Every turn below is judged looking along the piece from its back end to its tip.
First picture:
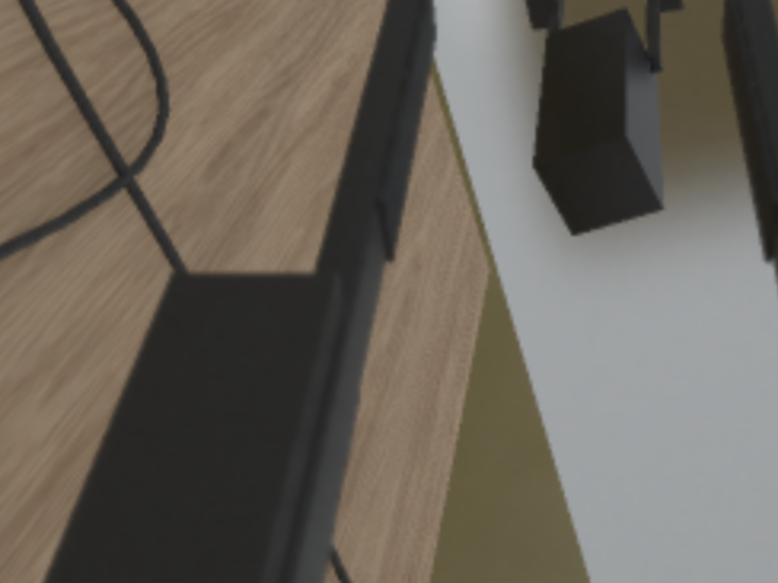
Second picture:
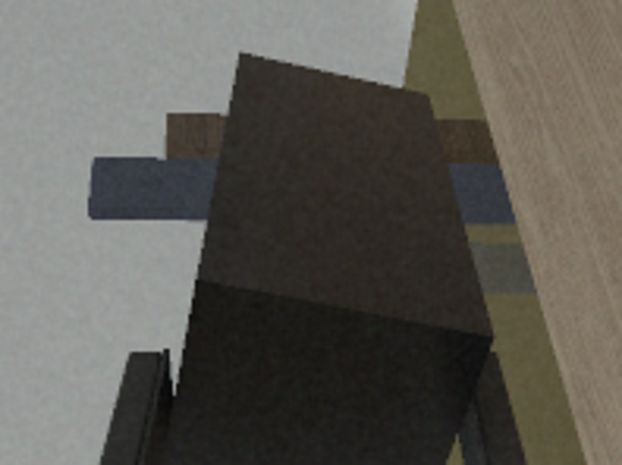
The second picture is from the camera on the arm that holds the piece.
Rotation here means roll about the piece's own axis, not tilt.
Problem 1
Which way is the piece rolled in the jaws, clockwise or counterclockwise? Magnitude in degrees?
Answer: 13° clockwise
